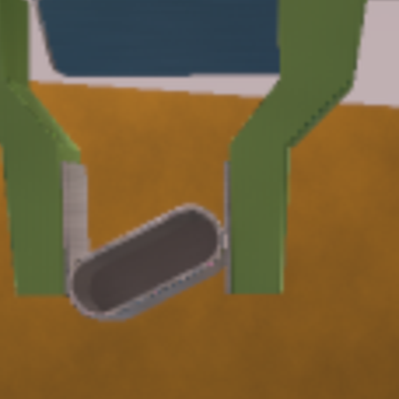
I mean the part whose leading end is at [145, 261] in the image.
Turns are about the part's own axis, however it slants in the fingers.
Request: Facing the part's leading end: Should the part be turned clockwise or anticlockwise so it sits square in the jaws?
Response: Clockwise
